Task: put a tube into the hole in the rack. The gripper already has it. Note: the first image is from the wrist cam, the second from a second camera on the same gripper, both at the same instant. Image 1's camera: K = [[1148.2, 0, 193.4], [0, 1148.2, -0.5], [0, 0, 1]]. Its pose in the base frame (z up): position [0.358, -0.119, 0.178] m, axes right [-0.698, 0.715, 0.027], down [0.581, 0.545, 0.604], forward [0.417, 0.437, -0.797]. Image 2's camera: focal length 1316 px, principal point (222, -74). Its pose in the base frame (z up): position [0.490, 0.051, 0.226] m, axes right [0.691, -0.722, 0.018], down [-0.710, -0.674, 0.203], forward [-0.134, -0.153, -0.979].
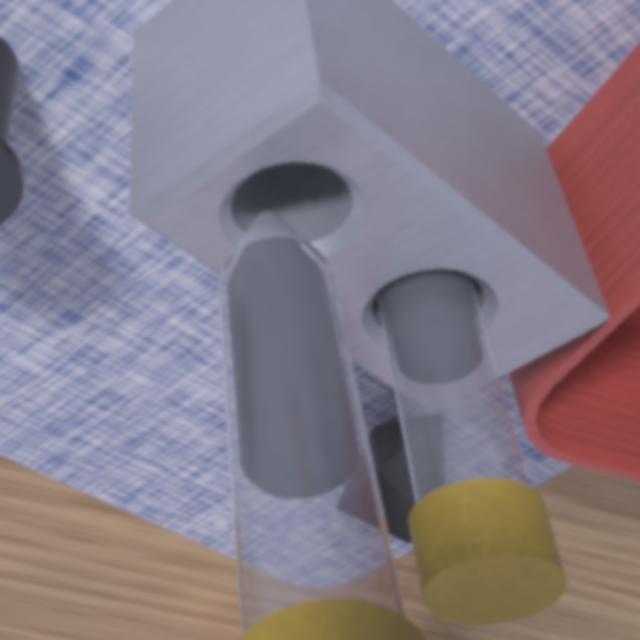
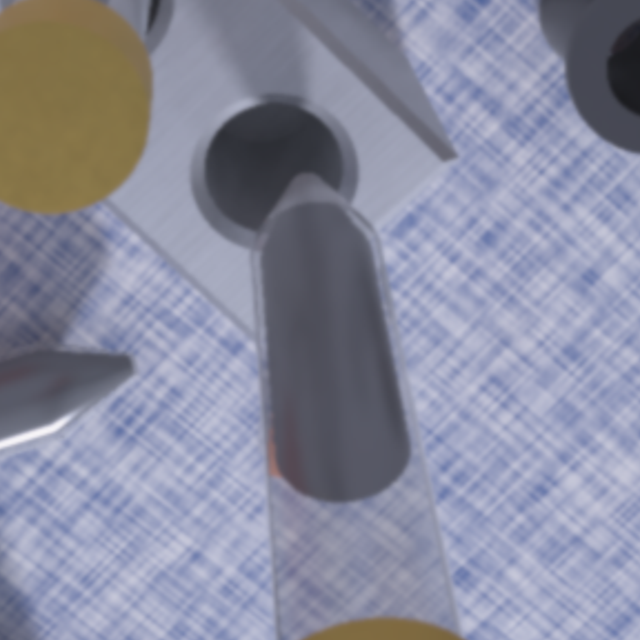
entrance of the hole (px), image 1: (292, 214)
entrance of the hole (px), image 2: (274, 174)
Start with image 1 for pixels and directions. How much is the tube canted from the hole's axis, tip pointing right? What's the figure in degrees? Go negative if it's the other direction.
-1.4
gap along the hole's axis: 2.4 mm
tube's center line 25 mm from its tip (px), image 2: (322, 305)
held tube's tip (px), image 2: (306, 185)
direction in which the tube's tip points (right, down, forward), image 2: [-0.02, -0.41, 0.91]
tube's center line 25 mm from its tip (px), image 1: (281, 327)
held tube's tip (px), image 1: (267, 222)
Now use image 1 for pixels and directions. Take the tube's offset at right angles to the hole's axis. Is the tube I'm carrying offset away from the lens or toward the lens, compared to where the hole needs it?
It's offset toward the lens.
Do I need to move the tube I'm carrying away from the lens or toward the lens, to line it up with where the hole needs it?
I need to move it away from the lens.
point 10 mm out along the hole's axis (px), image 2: (278, 203)
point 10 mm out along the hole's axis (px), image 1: (299, 262)
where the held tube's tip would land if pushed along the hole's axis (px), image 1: (266, 211)
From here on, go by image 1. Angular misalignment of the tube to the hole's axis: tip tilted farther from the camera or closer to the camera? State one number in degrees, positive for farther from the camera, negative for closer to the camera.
12.7
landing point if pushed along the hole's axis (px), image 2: (305, 178)
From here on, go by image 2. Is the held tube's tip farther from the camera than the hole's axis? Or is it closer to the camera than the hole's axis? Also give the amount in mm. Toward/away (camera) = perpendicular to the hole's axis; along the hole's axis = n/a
1.5 mm farther
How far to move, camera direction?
1.5 mm toward the camera.
